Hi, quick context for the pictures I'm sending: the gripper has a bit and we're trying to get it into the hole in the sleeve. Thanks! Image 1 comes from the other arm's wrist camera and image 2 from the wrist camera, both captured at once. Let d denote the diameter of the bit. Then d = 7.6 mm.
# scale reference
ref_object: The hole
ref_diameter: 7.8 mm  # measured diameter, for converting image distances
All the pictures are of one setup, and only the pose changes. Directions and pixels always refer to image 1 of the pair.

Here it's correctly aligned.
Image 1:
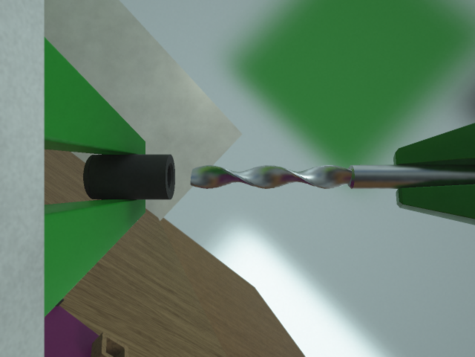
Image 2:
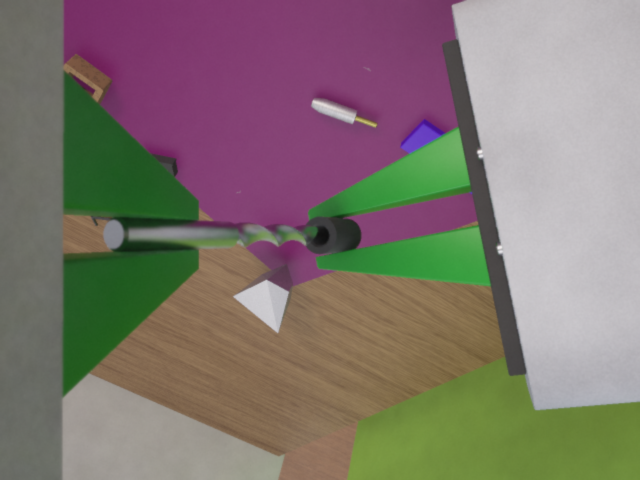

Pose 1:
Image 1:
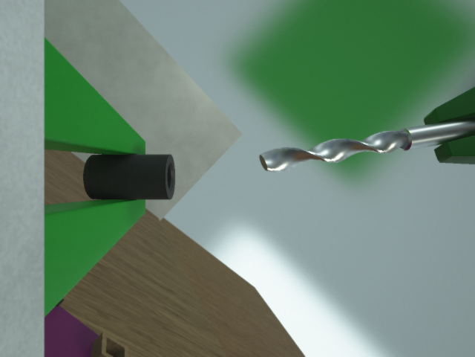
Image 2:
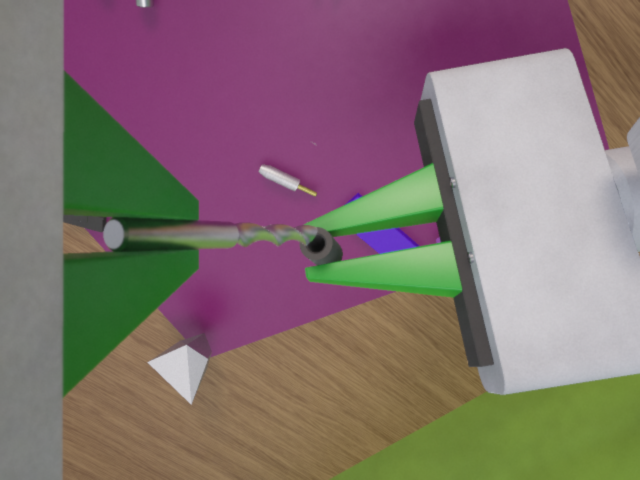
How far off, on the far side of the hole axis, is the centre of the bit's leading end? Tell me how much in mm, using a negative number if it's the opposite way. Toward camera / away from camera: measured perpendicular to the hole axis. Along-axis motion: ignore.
-4.3

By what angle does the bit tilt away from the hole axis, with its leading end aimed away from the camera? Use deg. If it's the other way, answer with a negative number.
-16.4

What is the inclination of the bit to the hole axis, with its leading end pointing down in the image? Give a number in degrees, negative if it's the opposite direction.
+9.1

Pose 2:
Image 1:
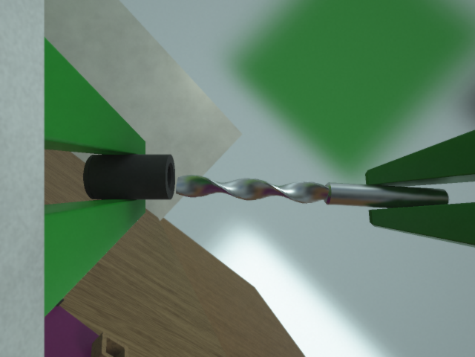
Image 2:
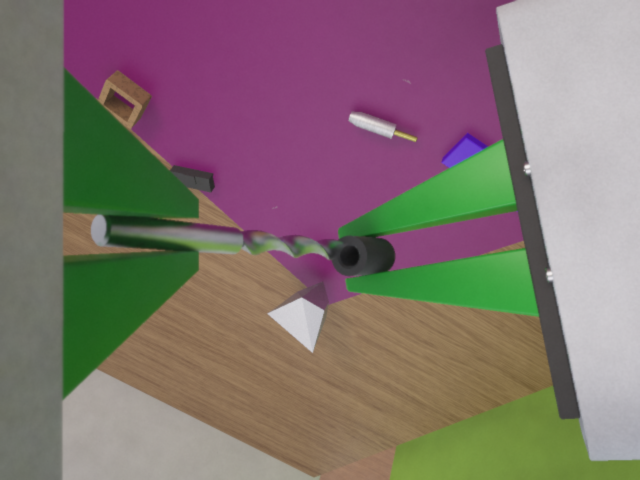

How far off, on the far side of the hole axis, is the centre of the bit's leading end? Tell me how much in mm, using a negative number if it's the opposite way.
+3.6

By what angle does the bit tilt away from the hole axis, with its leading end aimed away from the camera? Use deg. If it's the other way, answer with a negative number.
-5.0

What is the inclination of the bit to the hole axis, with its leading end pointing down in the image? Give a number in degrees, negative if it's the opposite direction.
-3.2

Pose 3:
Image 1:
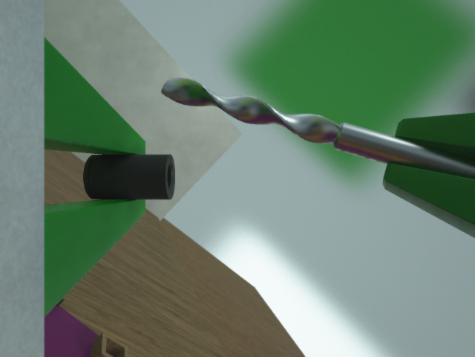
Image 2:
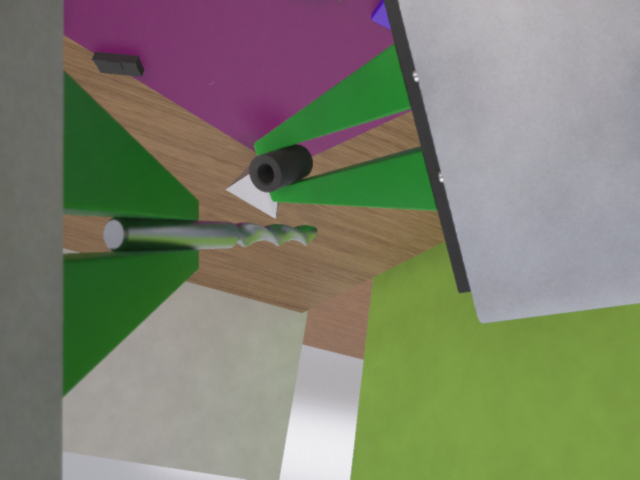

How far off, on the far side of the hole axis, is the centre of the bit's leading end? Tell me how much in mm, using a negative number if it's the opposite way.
-9.7

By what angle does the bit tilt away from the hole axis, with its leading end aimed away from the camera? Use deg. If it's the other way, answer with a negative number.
+7.1

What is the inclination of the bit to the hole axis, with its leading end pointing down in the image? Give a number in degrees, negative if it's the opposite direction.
-16.6

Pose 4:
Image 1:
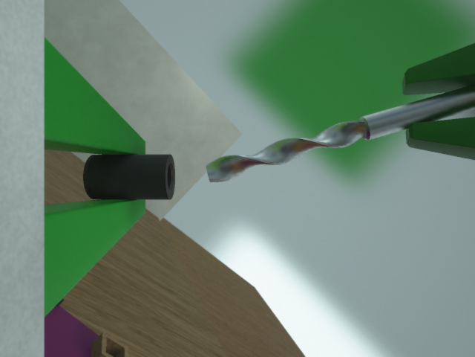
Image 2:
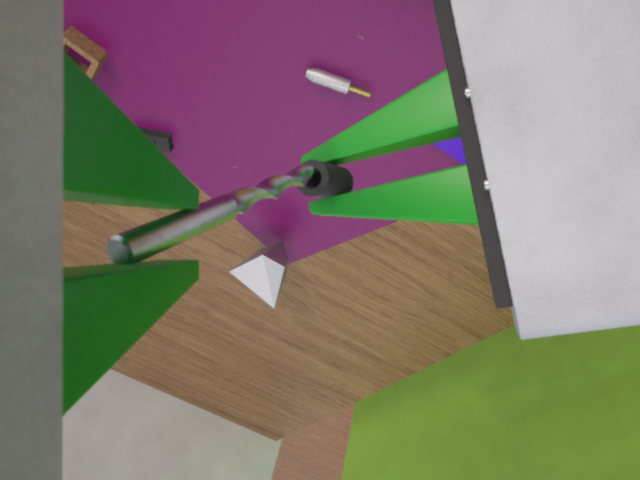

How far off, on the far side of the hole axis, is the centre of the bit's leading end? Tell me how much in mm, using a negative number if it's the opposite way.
-4.8

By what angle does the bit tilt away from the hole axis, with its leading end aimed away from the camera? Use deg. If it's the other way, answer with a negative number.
-3.8

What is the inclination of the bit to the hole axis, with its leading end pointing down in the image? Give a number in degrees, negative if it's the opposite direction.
+16.0
